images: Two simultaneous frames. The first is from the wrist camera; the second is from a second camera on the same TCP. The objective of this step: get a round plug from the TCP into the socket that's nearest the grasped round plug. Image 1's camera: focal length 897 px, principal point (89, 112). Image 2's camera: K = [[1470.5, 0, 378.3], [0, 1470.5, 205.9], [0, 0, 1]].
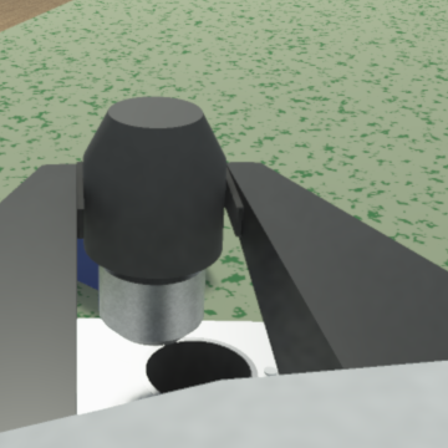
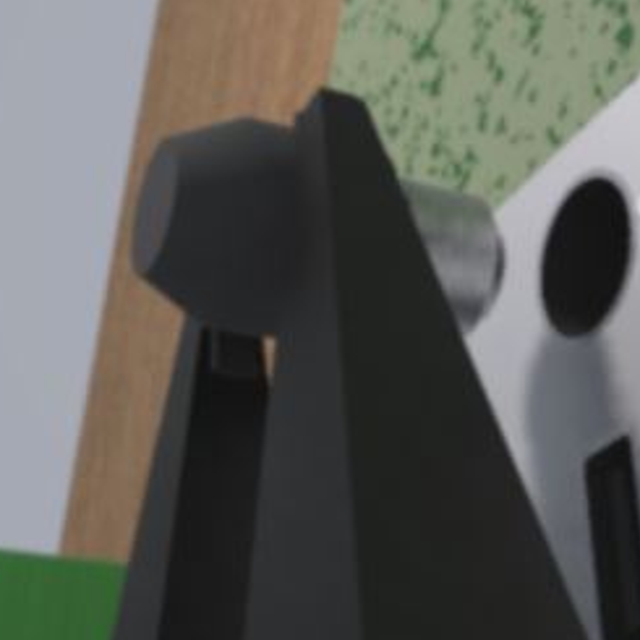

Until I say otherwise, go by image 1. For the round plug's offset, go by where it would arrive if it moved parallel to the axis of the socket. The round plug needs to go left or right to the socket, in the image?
Right

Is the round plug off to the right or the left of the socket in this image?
The left

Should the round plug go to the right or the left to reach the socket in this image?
The right
